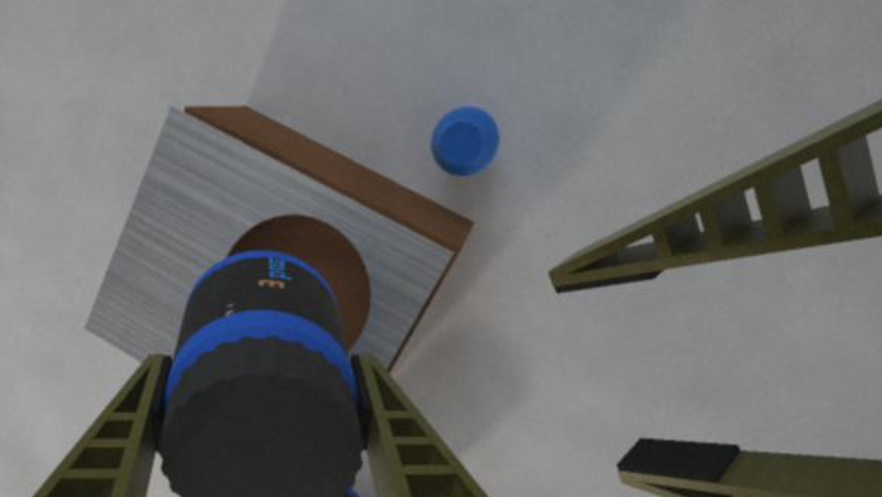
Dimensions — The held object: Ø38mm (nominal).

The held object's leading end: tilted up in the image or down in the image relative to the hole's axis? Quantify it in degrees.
Up, 25°

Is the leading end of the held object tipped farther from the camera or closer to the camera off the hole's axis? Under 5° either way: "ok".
Farther

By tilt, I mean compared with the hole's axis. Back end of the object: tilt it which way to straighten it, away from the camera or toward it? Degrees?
Away from the camera, 9°

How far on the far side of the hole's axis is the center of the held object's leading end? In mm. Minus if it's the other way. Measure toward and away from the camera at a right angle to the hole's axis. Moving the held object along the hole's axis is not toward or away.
3.4

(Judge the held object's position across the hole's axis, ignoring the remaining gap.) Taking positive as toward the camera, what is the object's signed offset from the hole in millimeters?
-3.4 mm

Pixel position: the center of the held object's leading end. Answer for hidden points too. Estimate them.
(261, 318)

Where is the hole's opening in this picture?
(291, 295)

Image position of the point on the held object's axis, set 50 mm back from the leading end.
(262, 451)

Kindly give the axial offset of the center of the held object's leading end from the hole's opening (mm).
20.7 mm

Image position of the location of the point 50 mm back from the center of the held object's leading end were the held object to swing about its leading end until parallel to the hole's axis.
(170, 358)

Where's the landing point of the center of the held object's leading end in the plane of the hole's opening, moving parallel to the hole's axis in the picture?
(284, 308)

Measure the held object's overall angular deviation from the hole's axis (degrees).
27°
